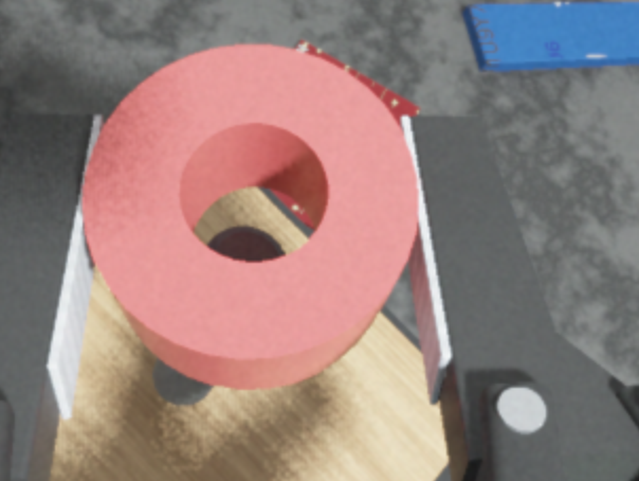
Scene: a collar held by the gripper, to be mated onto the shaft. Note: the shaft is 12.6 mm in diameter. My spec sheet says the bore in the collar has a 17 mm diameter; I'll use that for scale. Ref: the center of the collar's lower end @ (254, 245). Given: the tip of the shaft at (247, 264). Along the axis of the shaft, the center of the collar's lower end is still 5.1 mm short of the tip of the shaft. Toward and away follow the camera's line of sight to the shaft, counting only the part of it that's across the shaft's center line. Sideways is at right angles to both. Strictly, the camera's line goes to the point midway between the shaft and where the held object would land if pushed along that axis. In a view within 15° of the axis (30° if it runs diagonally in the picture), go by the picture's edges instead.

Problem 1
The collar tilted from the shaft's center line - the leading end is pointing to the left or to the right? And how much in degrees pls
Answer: right, 8°
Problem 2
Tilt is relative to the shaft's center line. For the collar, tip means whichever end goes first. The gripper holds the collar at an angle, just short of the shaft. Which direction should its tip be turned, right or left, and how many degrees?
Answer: Left, 8 degrees
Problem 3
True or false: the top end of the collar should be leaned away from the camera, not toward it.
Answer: True
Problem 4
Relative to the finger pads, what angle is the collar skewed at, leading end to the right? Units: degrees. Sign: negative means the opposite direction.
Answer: 0
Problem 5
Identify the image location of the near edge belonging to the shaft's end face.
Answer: (231, 292)
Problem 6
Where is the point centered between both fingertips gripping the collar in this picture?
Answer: (254, 142)
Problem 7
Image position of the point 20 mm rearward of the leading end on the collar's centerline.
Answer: (254, 194)
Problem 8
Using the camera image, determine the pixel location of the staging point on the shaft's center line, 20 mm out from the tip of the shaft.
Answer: (278, 209)
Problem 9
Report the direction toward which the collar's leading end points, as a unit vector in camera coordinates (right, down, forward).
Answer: [-0.12, 0.40, 0.91]
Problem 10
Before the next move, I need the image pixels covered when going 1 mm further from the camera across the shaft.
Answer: 6.8
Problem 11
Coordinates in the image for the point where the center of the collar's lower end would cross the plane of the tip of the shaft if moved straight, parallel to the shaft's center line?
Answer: (247, 258)
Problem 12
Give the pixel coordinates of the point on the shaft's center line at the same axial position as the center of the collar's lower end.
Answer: (254, 251)
